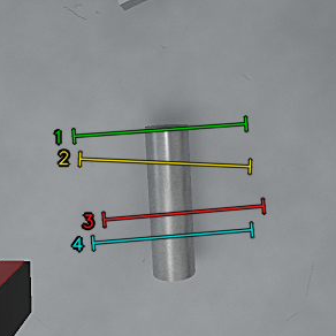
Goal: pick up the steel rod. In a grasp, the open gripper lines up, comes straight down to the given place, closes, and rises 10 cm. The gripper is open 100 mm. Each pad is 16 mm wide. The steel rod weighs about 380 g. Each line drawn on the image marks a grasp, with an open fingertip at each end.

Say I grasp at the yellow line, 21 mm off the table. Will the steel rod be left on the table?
Yes.
